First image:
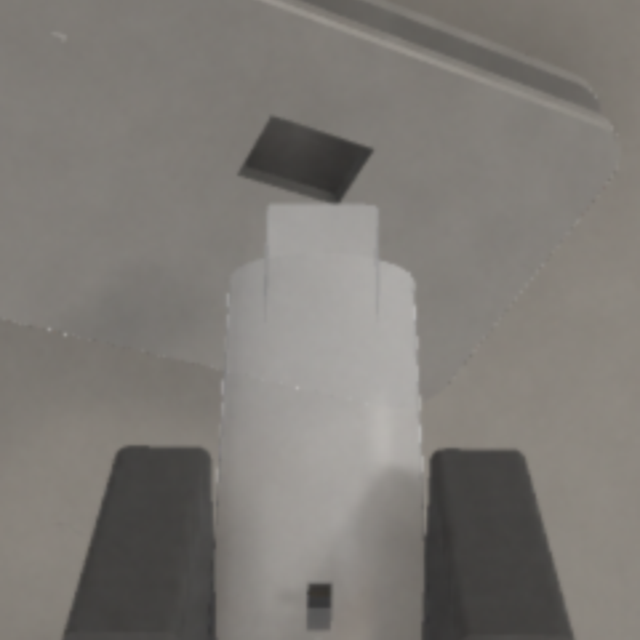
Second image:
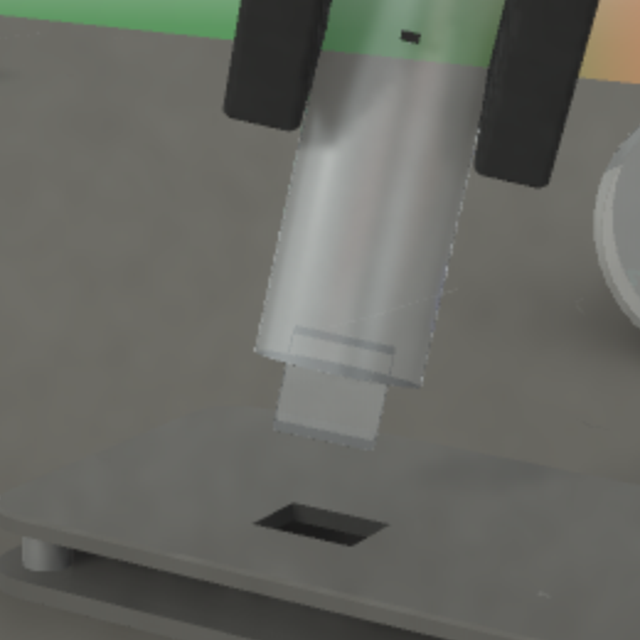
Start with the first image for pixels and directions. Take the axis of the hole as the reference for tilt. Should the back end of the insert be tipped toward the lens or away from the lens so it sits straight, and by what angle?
Toward the lens, 6°
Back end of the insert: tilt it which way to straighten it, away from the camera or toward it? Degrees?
Toward the camera, 6°
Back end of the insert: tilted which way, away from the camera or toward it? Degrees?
Away from the camera, 6°
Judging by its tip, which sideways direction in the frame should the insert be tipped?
Left
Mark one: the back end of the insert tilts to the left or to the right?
left
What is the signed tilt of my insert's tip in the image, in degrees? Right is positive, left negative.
12°
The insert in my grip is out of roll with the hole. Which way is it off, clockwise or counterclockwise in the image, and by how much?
Counterclockwise, by 28°.
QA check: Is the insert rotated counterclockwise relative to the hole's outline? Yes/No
Yes
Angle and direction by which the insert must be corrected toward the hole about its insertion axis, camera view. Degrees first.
28° clockwise
